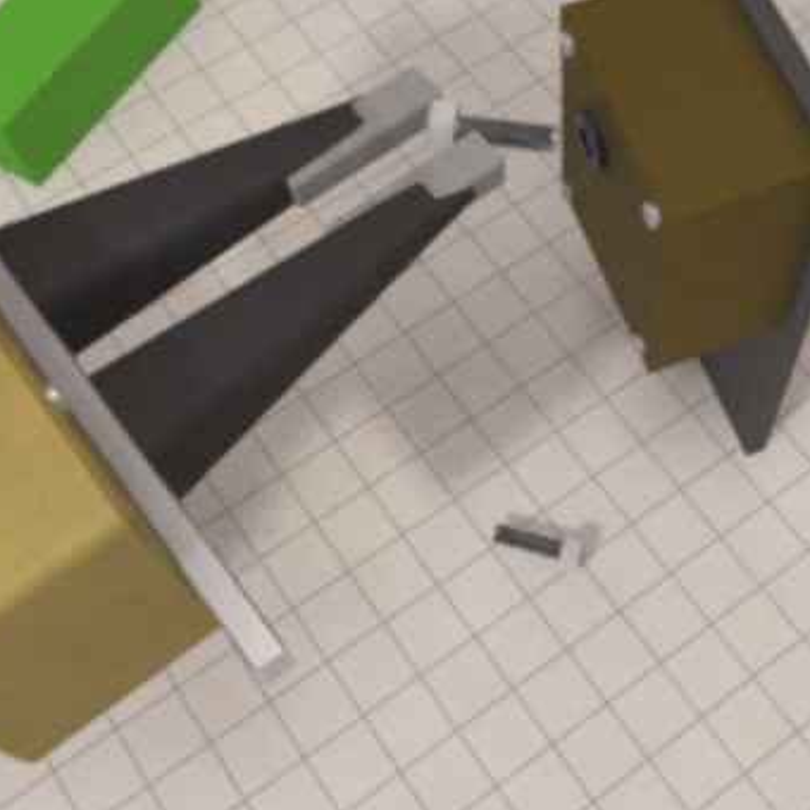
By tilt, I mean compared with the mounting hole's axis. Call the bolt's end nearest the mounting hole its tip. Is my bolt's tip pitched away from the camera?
No.
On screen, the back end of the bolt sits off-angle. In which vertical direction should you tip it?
Down
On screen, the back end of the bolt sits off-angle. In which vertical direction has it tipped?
Up
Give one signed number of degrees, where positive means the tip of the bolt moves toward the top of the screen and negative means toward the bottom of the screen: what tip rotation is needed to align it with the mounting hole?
23
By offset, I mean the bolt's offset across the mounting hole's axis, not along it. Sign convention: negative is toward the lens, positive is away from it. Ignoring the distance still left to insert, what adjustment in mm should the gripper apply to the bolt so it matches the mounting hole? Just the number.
16.0
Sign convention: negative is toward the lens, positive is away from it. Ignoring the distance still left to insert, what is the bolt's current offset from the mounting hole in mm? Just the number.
-16.0
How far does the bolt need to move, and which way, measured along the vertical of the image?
2.4 mm toward the bottom
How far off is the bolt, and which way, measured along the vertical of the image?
2.4 mm toward the top
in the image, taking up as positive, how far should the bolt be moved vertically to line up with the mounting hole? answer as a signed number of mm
-2.4 mm
